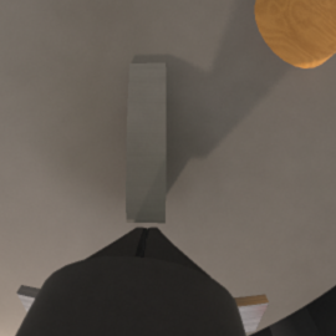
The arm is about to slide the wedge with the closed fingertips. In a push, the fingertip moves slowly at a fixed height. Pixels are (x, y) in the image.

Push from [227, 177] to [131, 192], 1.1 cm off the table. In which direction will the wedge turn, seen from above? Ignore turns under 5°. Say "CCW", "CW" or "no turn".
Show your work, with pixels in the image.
In the image, it goes mostly left.
The center of mass is at [147, 156].
The push's line passes below the center of mass.
Pushing left, below the center of mass, turns it clockwise.
Answer: CW
